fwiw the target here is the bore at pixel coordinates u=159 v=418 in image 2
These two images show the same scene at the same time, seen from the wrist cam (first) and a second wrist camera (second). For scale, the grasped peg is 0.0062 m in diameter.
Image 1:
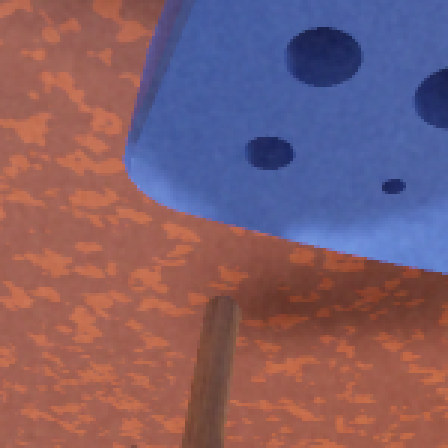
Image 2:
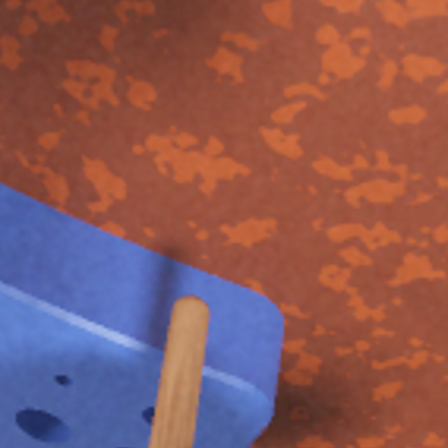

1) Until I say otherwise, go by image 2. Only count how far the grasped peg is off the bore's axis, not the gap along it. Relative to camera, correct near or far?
Far
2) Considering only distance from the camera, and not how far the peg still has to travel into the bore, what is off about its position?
It is too close to the camera
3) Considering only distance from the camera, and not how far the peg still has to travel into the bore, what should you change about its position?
Move it farther from the camera
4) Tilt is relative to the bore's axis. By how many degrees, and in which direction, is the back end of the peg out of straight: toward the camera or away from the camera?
5°, away from the camera
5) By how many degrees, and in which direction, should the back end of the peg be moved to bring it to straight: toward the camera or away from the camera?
5°, toward the camera
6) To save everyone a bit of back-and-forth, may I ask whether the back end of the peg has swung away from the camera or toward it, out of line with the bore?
Away
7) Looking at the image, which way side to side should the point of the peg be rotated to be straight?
Right
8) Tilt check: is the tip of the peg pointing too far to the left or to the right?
left
